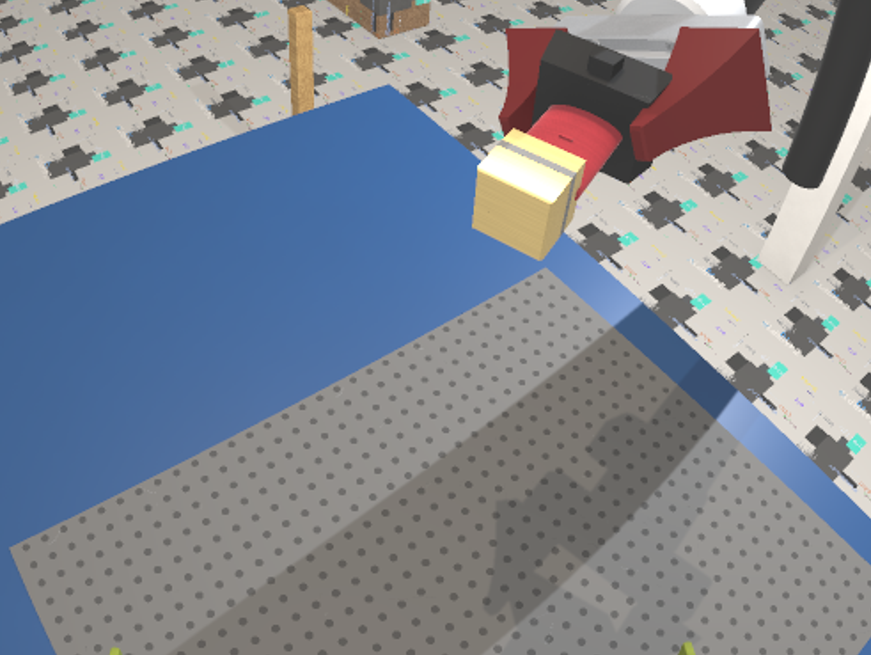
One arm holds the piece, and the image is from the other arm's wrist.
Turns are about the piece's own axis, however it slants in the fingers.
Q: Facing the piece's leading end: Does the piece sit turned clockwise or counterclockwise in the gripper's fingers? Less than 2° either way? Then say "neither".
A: Clockwise
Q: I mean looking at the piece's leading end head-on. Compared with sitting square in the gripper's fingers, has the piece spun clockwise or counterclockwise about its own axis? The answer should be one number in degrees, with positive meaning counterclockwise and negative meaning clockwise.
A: -24
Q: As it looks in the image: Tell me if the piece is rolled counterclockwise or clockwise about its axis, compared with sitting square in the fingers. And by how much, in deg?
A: Clockwise, 24°
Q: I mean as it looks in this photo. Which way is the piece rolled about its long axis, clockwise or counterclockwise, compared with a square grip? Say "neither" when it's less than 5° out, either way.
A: Clockwise
